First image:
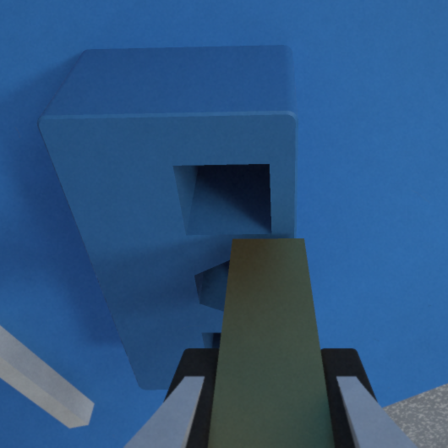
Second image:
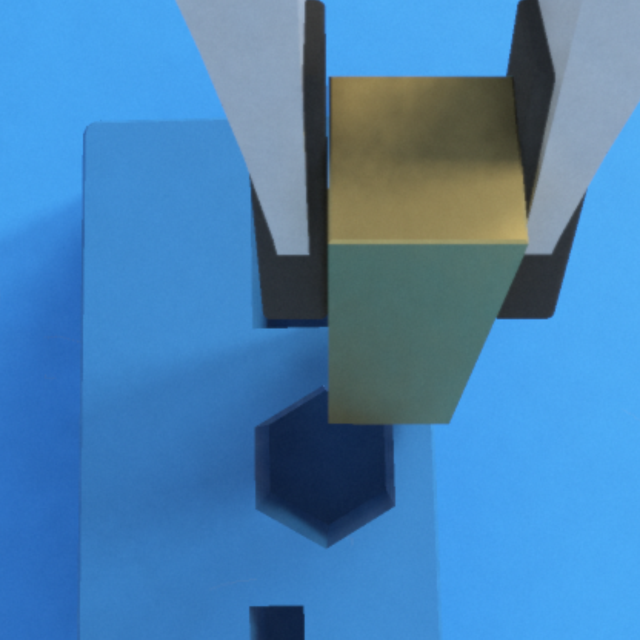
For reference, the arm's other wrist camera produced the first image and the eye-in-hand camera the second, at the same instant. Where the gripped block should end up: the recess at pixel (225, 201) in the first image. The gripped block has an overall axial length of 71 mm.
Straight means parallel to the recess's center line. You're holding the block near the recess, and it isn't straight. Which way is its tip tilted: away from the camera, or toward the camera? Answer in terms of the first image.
away

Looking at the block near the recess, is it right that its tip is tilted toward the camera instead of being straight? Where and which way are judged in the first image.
No

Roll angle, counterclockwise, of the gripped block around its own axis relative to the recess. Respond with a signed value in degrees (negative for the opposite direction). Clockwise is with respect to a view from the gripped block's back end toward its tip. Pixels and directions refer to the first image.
-1

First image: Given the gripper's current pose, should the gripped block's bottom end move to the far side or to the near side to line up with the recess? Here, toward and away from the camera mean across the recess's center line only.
near side

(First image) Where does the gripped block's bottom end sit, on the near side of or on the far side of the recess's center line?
far side
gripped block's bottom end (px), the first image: [268, 268]
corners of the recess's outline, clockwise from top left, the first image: [172, 165], [269, 163], [271, 233], [186, 235]
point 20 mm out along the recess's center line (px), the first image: [219, 255]
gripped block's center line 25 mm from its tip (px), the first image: [269, 324]
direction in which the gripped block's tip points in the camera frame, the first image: [-0.01, -0.45, 0.89]
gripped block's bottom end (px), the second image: [387, 367]
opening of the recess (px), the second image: [319, 259]
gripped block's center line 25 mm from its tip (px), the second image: [396, 314]
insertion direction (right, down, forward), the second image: [0.02, 0.14, 0.99]
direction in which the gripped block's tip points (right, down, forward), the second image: [0.01, 0.40, 0.92]
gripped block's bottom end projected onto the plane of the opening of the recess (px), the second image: [385, 368]
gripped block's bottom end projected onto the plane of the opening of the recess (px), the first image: [268, 252]
